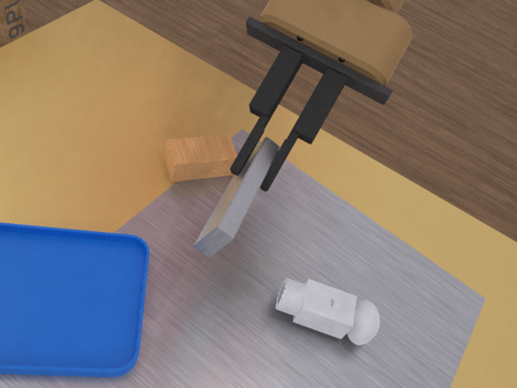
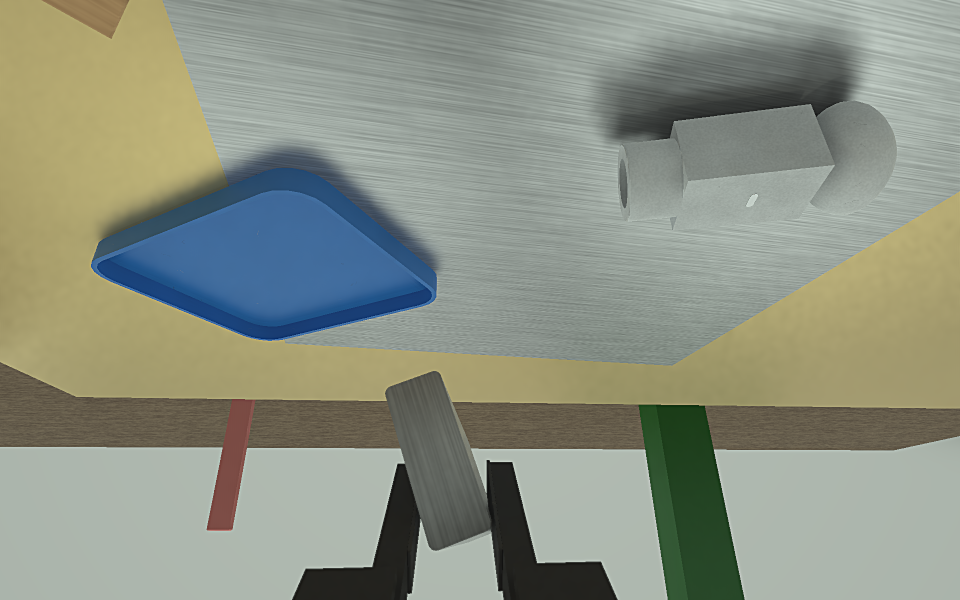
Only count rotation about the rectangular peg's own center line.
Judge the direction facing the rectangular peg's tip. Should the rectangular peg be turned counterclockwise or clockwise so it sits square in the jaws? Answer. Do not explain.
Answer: Counterclockwise
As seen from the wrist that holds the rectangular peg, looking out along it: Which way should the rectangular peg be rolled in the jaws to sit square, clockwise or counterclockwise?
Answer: Clockwise
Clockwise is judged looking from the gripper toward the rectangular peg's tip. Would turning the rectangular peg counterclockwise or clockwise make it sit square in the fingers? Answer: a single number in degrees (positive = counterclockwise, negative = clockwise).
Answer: -19
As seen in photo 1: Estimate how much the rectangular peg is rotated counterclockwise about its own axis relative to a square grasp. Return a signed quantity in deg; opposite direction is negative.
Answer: -19
